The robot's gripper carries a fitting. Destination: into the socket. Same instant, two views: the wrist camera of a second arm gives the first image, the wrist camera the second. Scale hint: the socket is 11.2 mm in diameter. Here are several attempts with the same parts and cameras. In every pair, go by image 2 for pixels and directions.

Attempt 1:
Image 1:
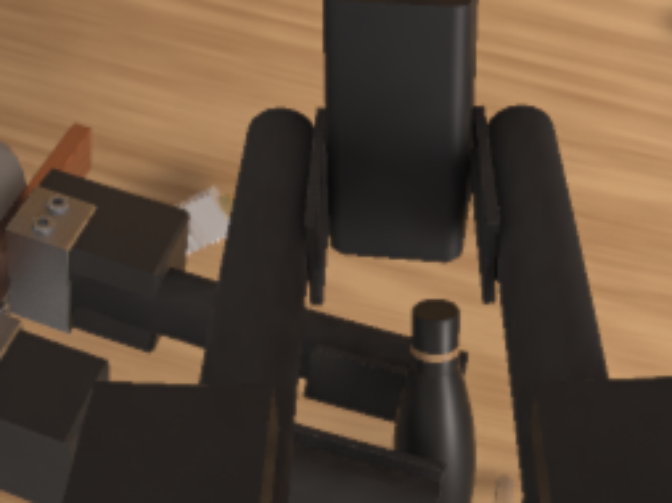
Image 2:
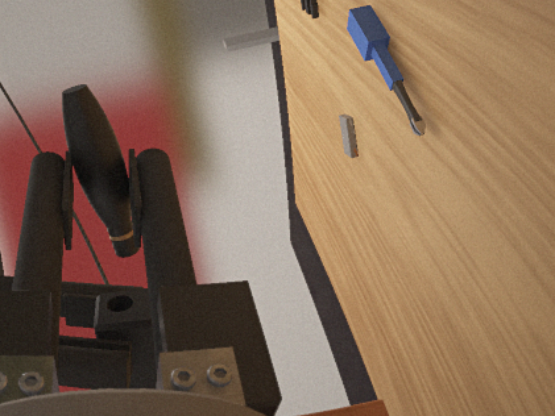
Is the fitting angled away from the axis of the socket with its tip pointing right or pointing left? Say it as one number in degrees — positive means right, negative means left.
8
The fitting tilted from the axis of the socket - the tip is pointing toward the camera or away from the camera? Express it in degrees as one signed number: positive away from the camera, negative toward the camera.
-2
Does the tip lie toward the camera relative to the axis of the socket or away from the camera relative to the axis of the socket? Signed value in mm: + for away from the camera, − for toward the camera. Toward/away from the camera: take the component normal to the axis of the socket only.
4.0
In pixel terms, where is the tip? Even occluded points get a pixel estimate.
(128, 250)
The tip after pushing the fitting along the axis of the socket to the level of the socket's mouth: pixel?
(135, 295)

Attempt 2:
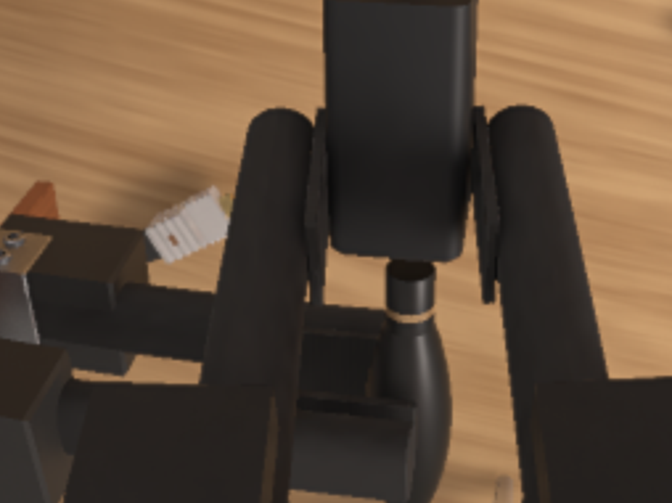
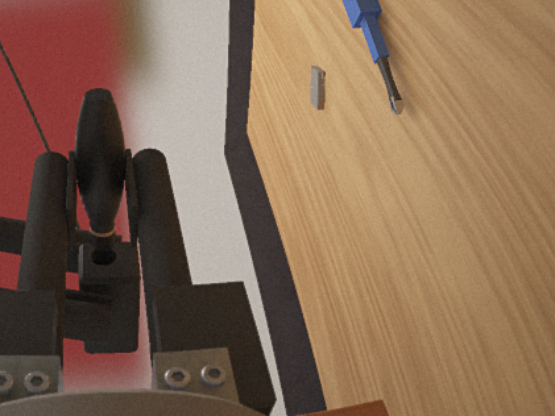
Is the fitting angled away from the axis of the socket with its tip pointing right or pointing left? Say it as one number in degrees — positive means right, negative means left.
0
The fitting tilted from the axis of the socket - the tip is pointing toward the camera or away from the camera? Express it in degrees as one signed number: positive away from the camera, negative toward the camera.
0
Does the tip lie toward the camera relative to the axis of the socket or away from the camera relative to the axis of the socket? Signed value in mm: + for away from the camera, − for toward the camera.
0.0
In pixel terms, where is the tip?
(103, 243)
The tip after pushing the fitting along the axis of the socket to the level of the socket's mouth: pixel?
(103, 256)

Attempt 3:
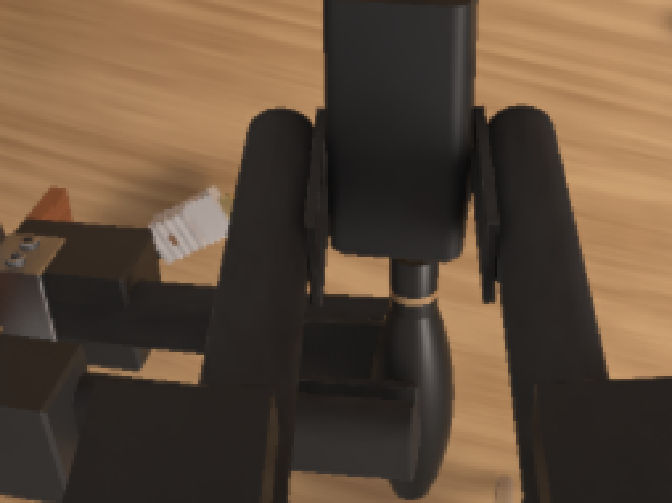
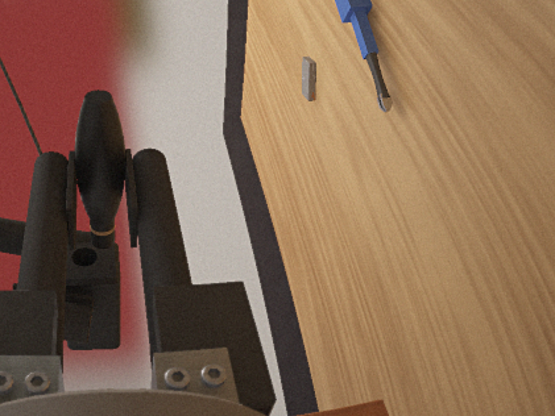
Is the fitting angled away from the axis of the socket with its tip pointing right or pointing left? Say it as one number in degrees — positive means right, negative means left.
0
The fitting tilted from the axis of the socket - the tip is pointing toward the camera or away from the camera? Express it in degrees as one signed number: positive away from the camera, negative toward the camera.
0
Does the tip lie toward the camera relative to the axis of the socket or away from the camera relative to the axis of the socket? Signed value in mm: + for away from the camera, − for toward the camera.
-0.4
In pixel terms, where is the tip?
(102, 240)
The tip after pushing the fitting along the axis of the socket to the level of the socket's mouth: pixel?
(103, 256)

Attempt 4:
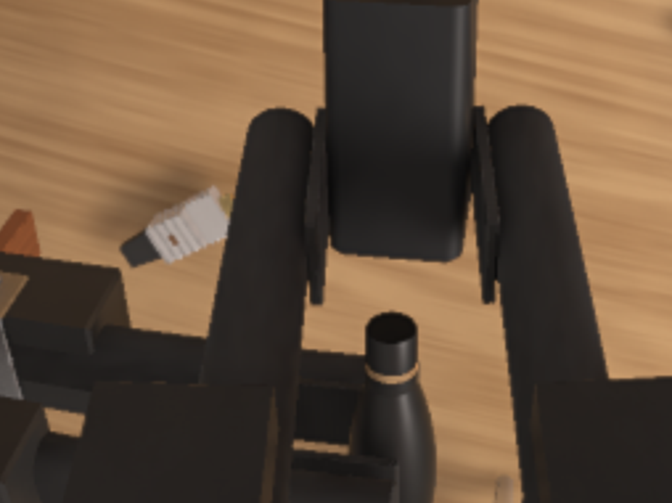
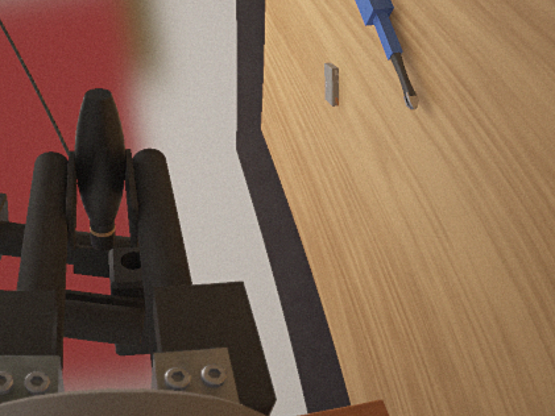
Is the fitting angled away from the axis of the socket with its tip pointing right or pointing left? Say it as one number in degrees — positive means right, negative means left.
-2
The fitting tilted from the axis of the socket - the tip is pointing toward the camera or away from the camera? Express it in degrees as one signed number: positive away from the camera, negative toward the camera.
0
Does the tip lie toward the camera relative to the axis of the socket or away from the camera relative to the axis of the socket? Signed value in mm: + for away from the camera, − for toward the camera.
-2.0
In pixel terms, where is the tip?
(103, 243)
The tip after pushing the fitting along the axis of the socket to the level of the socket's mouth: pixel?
(105, 265)
